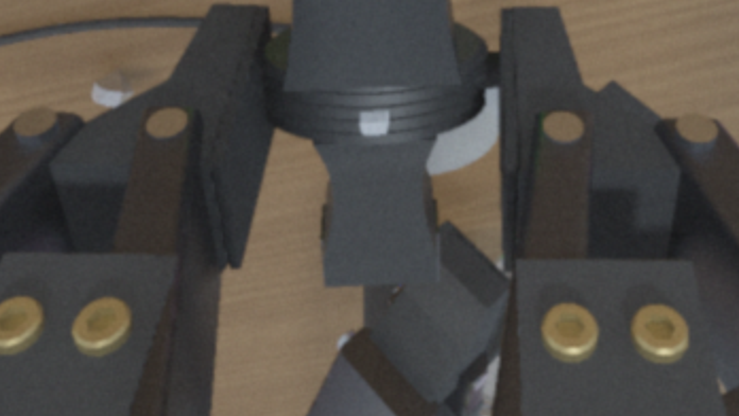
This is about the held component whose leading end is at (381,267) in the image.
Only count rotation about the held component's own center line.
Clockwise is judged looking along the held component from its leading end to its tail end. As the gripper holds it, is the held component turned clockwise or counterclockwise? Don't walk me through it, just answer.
clockwise
